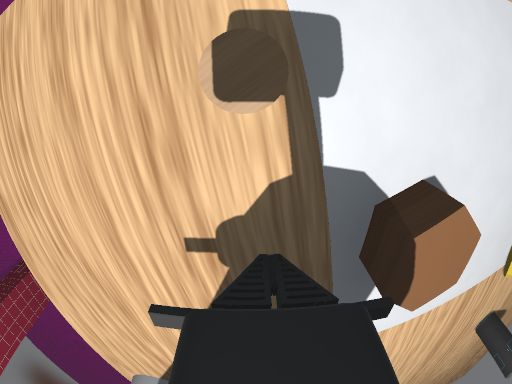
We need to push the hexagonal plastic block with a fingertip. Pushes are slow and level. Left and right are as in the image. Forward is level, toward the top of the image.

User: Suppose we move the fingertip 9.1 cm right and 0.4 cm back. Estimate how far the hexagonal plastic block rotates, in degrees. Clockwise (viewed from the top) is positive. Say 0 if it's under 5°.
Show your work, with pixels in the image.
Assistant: The push goes from [269, 258] to [399, 253].
In the image, it goes mostly right.
The center of mass is at [421, 247]. Projected to the push's height, it's at [414, 240].
The push's line passes below the center of mass.
Pushing right, below the center of mass, turns it counterclockwise.
Answer: -12

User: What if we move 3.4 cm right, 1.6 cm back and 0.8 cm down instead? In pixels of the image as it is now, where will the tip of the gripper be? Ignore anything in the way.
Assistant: [317, 266]
